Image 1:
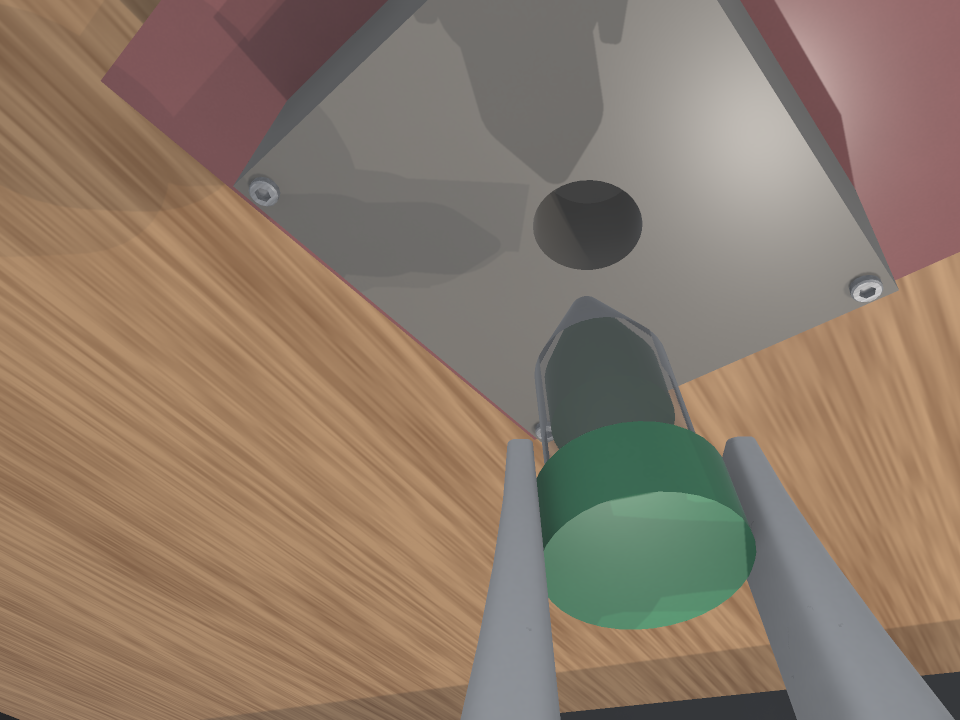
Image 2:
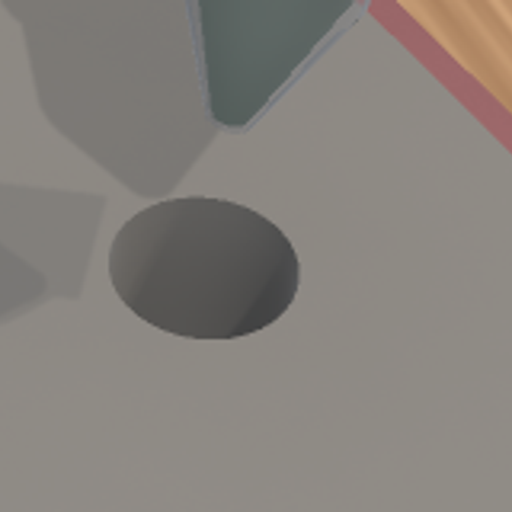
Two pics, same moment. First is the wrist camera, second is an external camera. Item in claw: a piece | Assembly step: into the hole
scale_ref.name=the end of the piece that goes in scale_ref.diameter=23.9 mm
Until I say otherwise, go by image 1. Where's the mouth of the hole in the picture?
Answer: (587, 227)
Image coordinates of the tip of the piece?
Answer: (585, 308)
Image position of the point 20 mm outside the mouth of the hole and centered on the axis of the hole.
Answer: (585, 283)
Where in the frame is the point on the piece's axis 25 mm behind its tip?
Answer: (603, 384)
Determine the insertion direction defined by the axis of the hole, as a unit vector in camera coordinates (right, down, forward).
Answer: [0.11, -0.71, 0.69]
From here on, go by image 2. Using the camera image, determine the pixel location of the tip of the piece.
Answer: (229, 118)
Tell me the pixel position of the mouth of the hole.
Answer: (203, 267)
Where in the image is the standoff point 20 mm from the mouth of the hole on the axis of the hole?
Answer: (221, 158)
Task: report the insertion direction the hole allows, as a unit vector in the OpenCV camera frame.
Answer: [-0.02, 0.56, 0.83]
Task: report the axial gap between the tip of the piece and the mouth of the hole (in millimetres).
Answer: 27
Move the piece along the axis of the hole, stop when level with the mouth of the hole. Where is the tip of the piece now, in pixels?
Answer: (204, 270)
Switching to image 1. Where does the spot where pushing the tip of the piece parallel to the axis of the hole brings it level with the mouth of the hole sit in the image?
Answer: (587, 228)
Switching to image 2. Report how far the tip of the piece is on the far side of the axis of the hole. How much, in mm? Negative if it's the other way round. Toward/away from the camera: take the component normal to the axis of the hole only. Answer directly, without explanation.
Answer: 0
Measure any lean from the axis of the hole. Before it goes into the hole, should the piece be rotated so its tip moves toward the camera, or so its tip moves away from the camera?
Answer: It should be rotated so its tip moves away from the camera.
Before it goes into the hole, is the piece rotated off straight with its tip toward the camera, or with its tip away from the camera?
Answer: It's rotated with its tip toward the camera.
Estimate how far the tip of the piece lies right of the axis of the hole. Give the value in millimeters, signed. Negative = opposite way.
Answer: 0
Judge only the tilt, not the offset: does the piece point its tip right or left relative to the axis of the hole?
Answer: Left
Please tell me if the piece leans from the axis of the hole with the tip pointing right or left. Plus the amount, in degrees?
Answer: 6.8° left
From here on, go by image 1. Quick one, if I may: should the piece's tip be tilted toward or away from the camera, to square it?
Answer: Toward
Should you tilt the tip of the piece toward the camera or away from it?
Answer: toward
